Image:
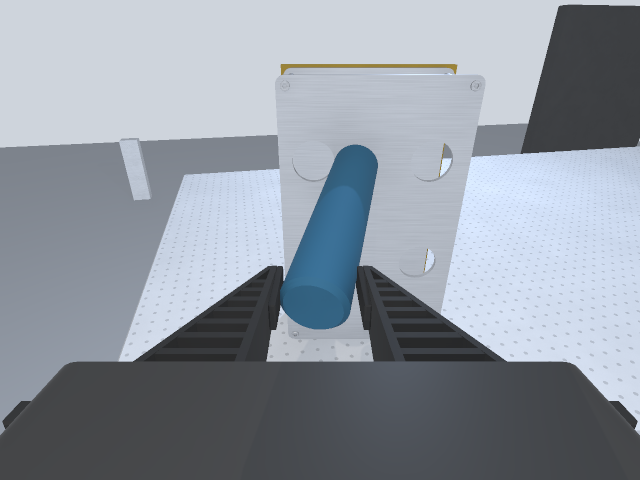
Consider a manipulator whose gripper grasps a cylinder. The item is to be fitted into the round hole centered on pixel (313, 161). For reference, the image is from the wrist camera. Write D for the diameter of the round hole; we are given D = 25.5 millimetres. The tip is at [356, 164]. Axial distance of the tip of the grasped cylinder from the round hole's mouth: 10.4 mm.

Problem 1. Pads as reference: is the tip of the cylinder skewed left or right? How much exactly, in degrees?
12° right
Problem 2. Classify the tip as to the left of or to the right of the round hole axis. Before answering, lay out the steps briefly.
Tip at [356, 164], round hole at [313, 161]
Gap along the axis ≈ 10.4 mm
Pushed straight in, it lands at [354, 158]
Its miss has a component of 41.5 px right
Scale that way ≈ 1.65 px/mm
Offset = 41.5 / 1.65 = 25.2 mm
Answer: Right
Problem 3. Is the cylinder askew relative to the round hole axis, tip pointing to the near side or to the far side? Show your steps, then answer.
Tip at [356, 164]
50 mm back along its center line: [342, 208]
If it were straight, that would be at [365, 196]
The difference has a component of 11.4 px to the far side
At about 1.97 px/mm, that's 11.4 / 1.97 = 5.8 mm
Its rear end leans asin(5.8 / 50) = 7° that way, so its tip points to the near side
Answer: Near side
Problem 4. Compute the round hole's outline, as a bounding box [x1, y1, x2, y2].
[292, 140, 334, 181]
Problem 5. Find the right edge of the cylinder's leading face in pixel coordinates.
[374, 163]
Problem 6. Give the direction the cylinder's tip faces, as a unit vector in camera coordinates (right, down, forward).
[0.20, -0.59, 0.78]
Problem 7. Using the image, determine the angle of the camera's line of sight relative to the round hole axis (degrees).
17
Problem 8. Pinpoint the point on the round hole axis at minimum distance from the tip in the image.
[313, 167]
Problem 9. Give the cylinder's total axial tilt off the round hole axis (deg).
14
